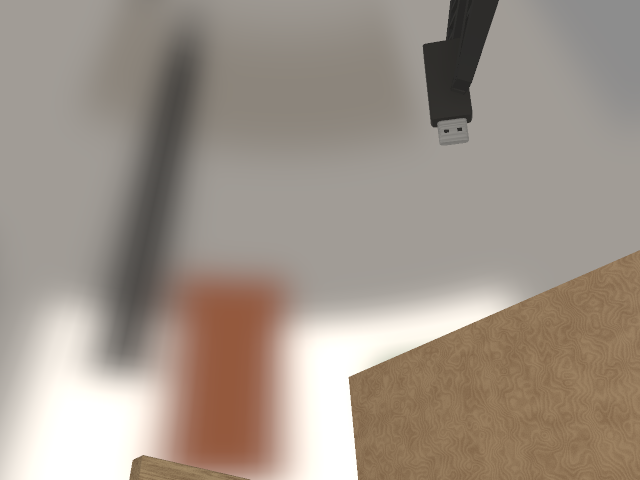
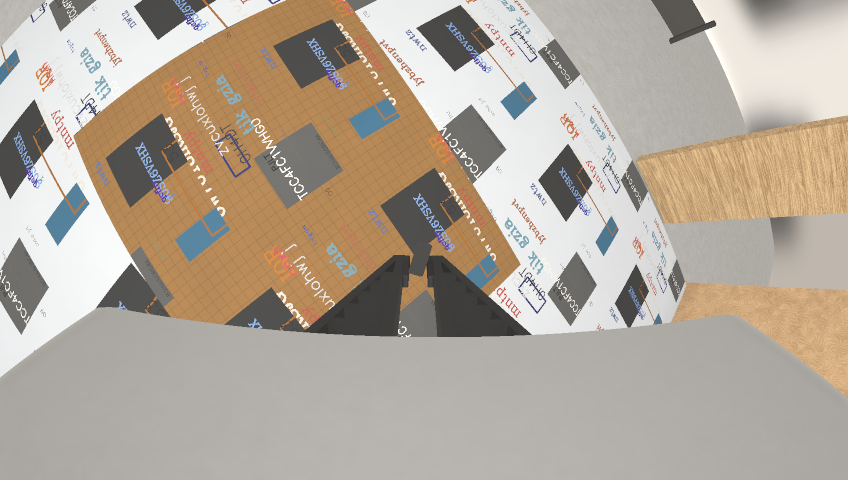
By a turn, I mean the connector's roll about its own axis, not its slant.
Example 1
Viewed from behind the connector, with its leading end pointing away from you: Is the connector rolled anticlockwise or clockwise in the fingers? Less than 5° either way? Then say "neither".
clockwise
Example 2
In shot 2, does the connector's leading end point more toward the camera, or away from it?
away
